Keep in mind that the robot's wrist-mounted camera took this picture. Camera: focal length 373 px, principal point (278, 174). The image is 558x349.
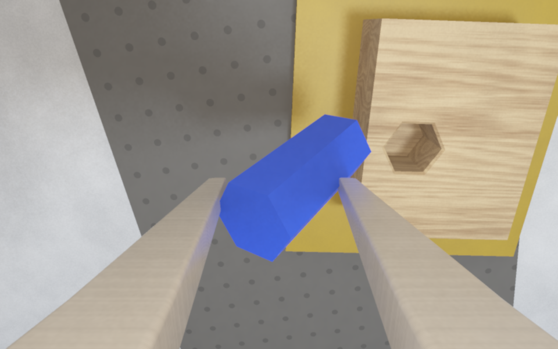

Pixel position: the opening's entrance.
(413, 149)

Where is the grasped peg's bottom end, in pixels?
(339, 144)

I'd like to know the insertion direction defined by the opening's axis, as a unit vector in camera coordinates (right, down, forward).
[-0.01, -0.37, 0.93]

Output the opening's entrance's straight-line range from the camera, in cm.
16.3 cm

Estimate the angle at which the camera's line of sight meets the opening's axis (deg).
27

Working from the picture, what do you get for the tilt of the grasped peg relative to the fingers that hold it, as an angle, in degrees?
35

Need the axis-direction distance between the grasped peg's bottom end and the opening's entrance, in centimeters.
2.07

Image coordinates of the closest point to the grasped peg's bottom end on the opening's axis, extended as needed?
(433, 166)

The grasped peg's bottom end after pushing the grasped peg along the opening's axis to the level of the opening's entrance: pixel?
(331, 129)

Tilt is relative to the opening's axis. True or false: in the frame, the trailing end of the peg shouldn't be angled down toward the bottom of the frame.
True

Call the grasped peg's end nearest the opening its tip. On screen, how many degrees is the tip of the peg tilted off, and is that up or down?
8°, up

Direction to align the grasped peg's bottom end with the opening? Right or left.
Right

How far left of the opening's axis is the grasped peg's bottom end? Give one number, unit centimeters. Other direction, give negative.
3.45

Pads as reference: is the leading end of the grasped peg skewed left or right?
Right

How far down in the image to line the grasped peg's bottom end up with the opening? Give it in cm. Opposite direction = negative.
0.85

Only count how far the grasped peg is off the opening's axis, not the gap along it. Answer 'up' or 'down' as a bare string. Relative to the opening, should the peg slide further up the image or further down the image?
down

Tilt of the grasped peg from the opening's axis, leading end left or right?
Right

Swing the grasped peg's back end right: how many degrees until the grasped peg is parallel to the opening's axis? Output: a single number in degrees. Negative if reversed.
34

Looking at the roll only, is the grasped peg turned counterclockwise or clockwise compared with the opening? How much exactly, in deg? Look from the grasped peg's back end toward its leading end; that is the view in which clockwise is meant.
2° counterclockwise

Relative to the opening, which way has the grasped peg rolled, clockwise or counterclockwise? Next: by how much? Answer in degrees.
2° counterclockwise
